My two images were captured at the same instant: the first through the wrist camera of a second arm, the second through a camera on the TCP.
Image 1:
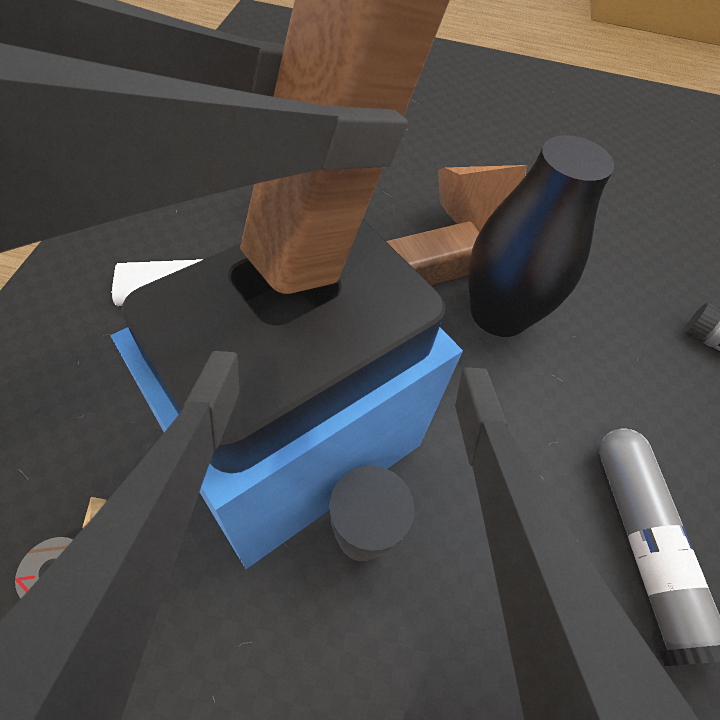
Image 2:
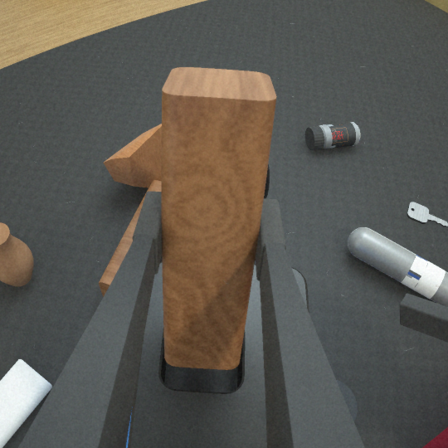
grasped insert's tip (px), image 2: (203, 340)
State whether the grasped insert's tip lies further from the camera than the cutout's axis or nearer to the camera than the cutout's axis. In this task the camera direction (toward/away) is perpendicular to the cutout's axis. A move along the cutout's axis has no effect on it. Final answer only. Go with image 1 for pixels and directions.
further
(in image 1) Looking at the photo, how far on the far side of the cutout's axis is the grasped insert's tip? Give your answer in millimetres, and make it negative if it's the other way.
1.7
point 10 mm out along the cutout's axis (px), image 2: (203, 345)
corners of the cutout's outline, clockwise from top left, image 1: (223, 270), (297, 236), (346, 290), (270, 329)
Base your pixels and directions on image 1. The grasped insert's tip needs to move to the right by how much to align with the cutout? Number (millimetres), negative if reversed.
-2.5
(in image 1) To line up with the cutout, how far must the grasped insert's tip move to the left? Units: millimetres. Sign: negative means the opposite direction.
2.5
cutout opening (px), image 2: (202, 352)
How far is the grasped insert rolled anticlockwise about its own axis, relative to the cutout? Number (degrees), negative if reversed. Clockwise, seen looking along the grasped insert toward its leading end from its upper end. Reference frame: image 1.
0
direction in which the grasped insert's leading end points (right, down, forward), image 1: [-0.33, 0.66, 0.67]
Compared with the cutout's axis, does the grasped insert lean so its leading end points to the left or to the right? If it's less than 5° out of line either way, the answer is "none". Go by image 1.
left
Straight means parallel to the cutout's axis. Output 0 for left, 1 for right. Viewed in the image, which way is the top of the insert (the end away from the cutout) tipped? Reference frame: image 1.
1
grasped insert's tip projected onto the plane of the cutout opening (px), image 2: (202, 346)
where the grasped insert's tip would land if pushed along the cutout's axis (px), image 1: (291, 276)
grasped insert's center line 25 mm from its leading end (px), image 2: (205, 300)
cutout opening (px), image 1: (285, 280)
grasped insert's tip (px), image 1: (290, 262)
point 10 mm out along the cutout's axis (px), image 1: (284, 263)
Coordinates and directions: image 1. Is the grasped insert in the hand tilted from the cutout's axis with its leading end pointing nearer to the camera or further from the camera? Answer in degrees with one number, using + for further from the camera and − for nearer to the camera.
-10
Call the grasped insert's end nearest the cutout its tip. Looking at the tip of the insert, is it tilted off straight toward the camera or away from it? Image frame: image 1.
Toward
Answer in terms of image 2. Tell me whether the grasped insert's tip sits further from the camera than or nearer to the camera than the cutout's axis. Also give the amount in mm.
3.0 mm further
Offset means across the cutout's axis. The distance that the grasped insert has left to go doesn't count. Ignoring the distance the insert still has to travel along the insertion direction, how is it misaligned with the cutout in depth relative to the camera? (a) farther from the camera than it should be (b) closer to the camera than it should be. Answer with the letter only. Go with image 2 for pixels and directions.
a
